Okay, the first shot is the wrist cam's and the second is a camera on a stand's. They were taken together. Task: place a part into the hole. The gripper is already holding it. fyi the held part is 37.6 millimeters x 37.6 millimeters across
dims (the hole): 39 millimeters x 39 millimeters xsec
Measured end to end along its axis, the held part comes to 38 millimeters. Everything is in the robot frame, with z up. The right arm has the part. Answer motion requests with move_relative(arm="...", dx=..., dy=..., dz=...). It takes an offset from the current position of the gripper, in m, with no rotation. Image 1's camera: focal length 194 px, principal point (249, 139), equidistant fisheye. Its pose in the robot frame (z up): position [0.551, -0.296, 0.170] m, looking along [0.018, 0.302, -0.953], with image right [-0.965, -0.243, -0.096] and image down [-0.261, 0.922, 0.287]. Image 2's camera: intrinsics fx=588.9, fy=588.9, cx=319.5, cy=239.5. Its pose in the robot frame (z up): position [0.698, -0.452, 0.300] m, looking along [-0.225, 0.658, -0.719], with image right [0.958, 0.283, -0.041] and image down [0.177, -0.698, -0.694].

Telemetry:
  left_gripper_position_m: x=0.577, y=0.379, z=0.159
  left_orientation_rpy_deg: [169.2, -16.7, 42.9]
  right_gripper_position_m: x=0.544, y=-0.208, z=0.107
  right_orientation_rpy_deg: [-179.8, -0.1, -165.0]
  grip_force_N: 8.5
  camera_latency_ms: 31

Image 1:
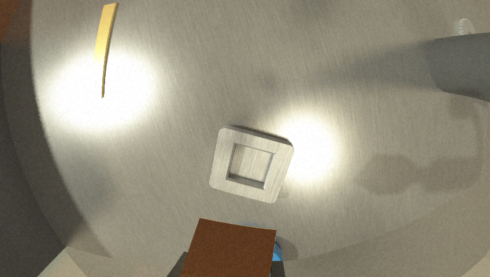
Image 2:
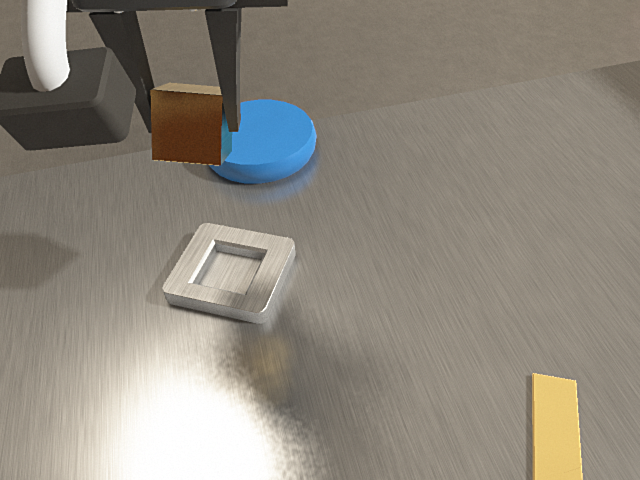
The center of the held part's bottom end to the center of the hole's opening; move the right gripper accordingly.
move_relative(arm="right", dx=0.004, dy=0.004, dz=-0.099)

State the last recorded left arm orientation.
[169.2, -16.7, 42.9]
